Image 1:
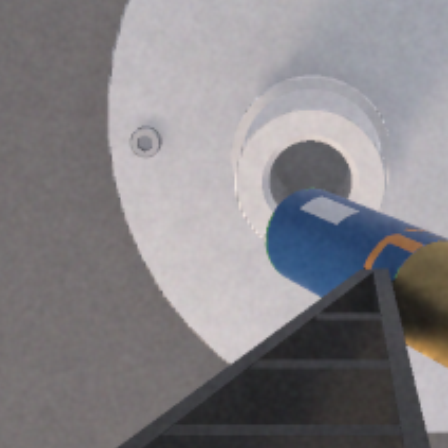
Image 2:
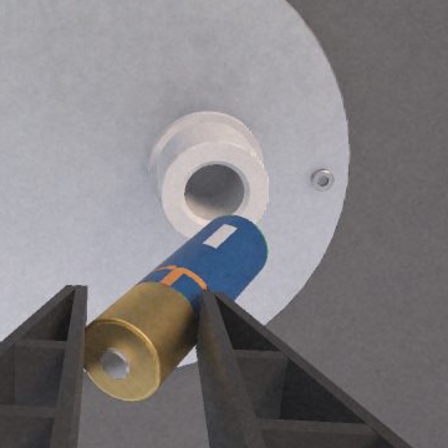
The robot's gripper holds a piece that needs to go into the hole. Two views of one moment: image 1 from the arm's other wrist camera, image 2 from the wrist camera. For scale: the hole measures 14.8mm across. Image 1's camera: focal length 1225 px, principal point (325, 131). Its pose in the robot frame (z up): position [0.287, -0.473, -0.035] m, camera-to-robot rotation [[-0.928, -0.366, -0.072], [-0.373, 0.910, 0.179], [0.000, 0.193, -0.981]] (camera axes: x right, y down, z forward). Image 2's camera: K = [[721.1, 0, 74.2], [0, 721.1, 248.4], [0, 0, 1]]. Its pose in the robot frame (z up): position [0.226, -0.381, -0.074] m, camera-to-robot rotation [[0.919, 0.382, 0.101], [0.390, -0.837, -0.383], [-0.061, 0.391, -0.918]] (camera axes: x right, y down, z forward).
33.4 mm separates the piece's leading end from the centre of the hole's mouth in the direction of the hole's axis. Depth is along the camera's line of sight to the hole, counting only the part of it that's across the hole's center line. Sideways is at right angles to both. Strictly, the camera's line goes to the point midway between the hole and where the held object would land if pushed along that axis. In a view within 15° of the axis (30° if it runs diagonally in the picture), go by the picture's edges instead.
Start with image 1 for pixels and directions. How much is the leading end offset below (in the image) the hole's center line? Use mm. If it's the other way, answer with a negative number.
-0.1
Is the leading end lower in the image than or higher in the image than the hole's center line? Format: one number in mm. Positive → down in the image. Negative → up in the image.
-0.1
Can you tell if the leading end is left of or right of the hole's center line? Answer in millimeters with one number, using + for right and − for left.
-0.1
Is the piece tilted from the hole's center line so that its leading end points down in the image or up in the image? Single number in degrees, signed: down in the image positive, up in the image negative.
1.5
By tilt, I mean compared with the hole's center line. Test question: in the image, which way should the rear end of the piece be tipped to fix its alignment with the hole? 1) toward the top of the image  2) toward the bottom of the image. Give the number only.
2
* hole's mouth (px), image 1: (310, 182)
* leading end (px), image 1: (306, 234)
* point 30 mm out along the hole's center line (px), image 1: (308, 228)
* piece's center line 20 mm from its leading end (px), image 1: (374, 266)
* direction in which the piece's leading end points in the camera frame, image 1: [-0.47, -0.14, 0.87]
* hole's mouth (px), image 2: (214, 194)
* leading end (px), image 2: (234, 247)
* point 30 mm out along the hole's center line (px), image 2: (231, 240)
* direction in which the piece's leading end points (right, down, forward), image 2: [0.53, -0.35, 0.78]
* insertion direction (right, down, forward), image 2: [0.06, -0.39, 0.92]
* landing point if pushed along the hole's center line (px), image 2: (215, 194)
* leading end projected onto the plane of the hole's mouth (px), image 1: (309, 182)
